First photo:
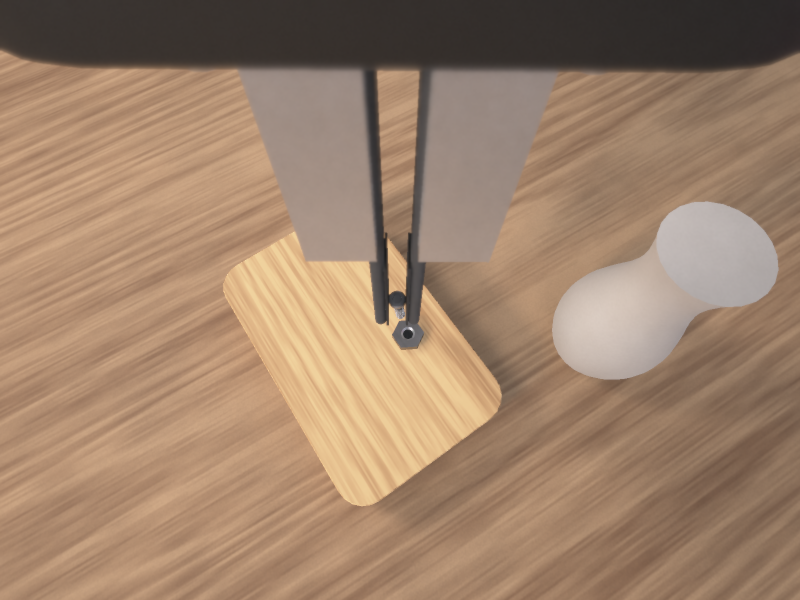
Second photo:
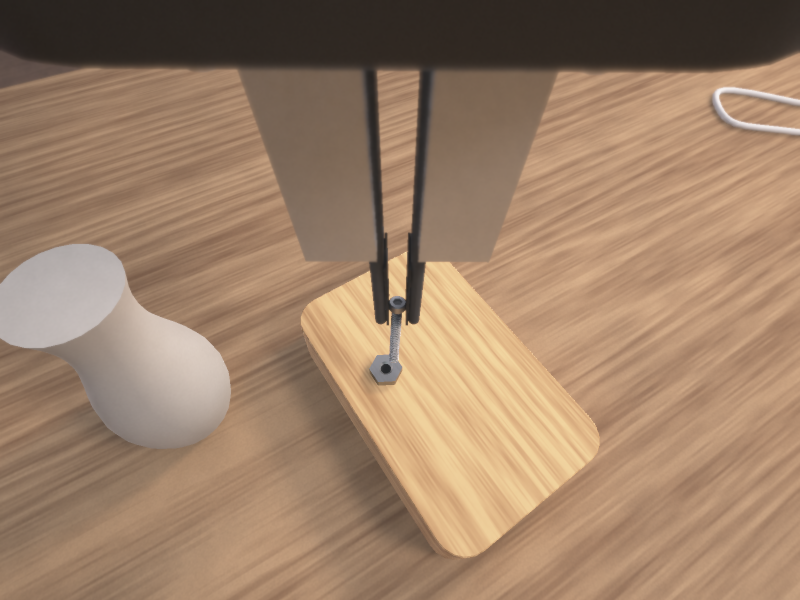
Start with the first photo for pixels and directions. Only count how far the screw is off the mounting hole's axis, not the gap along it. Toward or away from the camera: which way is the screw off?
Away from the camera

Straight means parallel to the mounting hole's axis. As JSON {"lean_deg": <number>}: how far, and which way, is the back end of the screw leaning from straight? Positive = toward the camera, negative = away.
{"lean_deg": 9.5}

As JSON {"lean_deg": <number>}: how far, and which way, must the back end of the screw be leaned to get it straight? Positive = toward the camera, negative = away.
{"lean_deg": -9.5}

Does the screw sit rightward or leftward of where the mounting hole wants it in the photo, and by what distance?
Leftward, 2.2 mm
